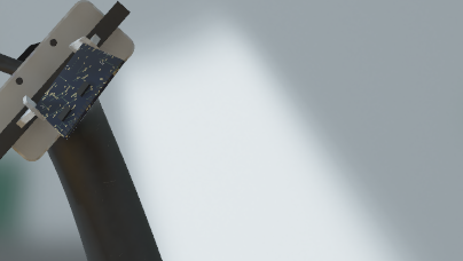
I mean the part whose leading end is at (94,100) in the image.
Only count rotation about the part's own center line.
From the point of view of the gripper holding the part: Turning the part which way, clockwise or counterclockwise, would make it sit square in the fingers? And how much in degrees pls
Counterclockwise, 5°

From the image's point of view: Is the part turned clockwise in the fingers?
No
